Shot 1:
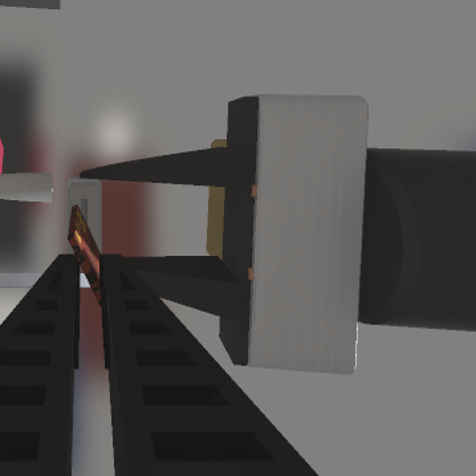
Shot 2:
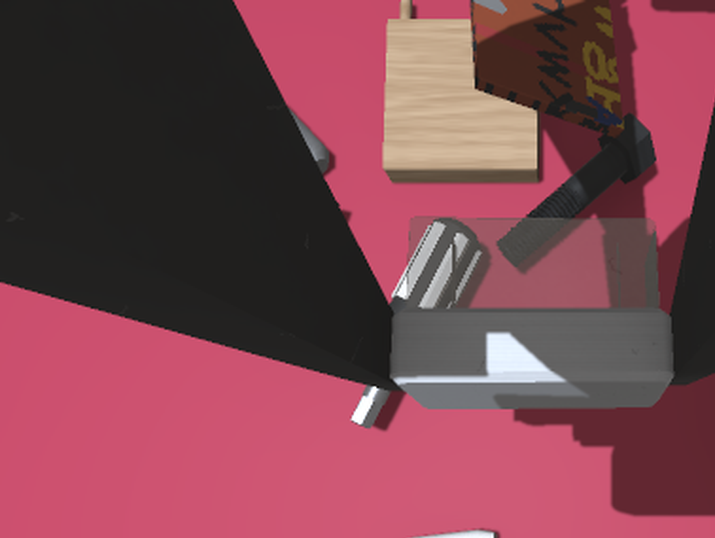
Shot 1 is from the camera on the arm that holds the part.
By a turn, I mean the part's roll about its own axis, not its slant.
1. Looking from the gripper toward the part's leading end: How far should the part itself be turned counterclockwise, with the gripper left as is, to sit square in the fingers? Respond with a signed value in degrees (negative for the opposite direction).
-25
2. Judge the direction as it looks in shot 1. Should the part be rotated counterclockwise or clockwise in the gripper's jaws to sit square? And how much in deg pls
clockwise, 25 degrees
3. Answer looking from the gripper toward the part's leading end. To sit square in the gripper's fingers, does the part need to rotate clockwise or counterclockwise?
clockwise
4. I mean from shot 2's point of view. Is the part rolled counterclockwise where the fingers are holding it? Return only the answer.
no
